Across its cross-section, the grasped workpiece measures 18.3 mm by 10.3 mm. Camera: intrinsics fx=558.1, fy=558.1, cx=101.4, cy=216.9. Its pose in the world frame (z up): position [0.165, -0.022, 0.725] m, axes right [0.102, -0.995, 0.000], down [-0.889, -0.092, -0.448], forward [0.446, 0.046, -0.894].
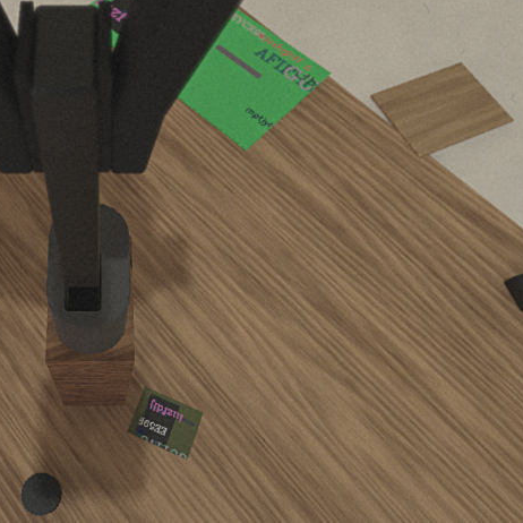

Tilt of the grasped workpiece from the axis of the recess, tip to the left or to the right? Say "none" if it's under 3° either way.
none
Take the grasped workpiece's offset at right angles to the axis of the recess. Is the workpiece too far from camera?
Yes
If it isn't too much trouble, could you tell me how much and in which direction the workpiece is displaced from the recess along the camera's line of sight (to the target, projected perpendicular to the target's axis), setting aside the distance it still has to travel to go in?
3 mm away from the camera
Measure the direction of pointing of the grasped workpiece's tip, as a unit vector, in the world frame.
[0.00, 0.00, -1.00]
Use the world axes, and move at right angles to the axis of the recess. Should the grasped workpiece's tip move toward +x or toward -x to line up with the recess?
-x
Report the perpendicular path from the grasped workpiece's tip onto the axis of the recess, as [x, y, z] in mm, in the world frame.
[-3.3, -0.4, 0.0]
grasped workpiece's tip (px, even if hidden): [82, 258]
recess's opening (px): [83, 280]
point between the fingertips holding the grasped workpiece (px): [72, 139]
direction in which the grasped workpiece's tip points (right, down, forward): [0.00, 0.45, 0.89]
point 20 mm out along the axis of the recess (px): [80, 255]
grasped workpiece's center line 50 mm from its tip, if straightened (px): [74, 169]
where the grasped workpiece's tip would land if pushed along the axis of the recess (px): [83, 270]
